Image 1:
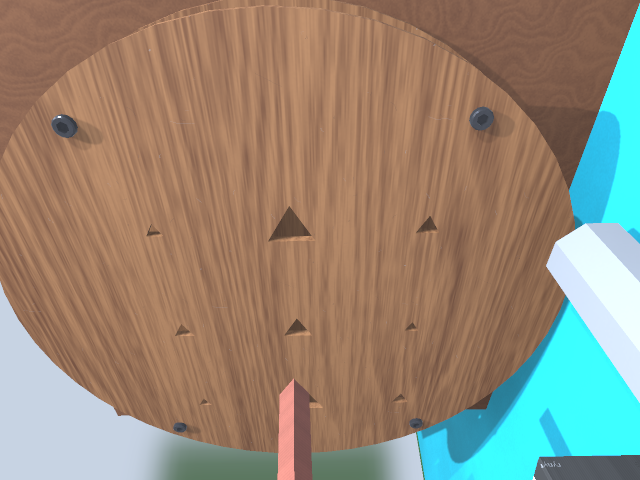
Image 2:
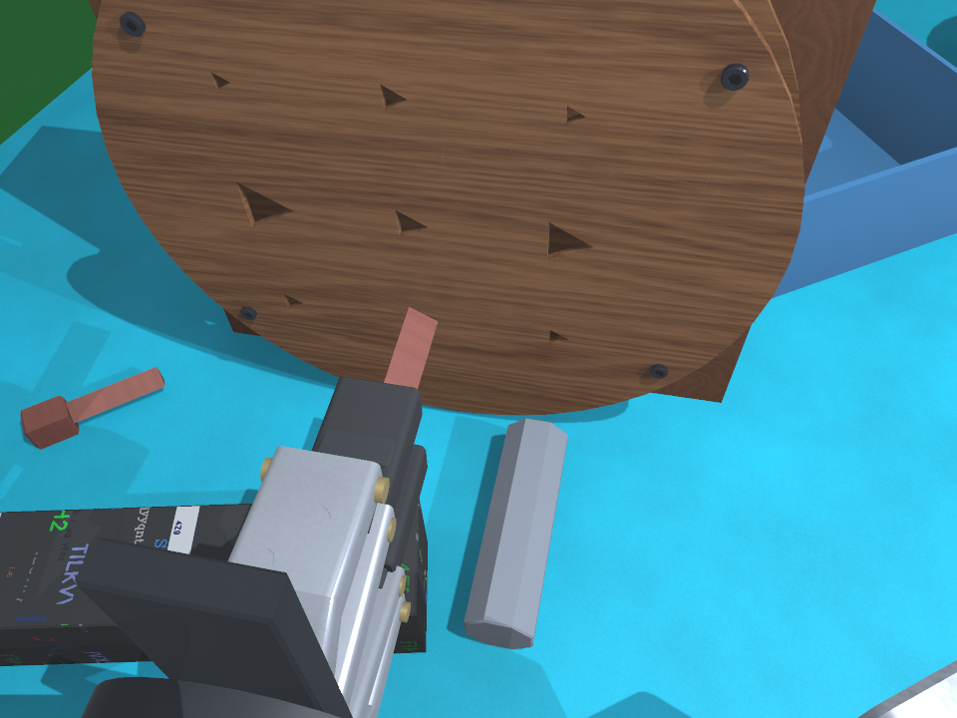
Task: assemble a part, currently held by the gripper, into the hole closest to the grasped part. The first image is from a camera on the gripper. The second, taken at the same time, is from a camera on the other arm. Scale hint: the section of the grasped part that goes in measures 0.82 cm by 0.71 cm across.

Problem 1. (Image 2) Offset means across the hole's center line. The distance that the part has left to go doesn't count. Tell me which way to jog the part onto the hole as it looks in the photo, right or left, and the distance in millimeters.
Left, 10.7 millimeters
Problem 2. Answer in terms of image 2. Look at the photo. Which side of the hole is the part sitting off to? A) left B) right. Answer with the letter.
B
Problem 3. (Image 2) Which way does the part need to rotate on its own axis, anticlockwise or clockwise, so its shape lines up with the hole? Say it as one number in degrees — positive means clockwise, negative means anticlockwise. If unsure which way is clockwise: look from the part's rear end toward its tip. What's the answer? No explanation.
-1
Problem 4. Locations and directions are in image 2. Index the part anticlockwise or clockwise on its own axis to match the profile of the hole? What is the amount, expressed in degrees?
anticlockwise, 1 degree
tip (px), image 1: (294, 388)
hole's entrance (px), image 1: (297, 330)
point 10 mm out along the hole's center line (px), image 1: (296, 353)
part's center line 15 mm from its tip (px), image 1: (294, 441)
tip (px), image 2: (419, 317)
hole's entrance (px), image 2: (407, 225)
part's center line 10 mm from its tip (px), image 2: (409, 350)
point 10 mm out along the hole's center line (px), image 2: (398, 251)
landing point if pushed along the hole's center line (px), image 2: (447, 231)
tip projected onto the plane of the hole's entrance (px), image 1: (297, 307)
